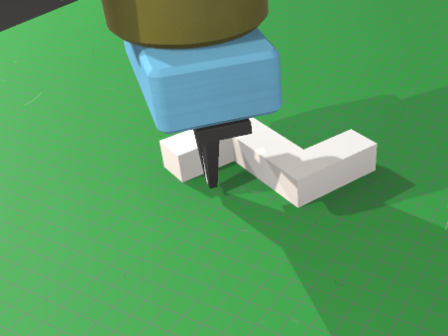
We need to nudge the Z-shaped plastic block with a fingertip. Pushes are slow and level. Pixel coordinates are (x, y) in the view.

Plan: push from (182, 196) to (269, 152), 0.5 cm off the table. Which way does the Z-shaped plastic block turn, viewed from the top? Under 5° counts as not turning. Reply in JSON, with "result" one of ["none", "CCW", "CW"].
{"result": "CW"}
